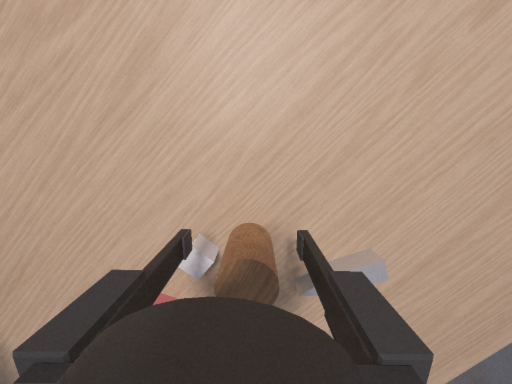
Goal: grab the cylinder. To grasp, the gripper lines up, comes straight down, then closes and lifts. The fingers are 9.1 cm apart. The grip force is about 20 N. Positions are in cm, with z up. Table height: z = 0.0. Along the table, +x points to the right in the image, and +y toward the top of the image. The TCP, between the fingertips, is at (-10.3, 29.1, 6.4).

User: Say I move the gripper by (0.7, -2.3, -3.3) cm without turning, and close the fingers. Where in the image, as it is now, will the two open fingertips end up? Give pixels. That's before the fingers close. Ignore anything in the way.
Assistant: (210, 245) and (295, 245)

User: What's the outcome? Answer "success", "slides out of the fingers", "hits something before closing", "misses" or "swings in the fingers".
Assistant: success

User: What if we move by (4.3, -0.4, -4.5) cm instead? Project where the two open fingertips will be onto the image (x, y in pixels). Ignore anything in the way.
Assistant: (244, 223) and (326, 224)

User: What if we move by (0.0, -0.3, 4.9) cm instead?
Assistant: (166, 280) and (312, 281)
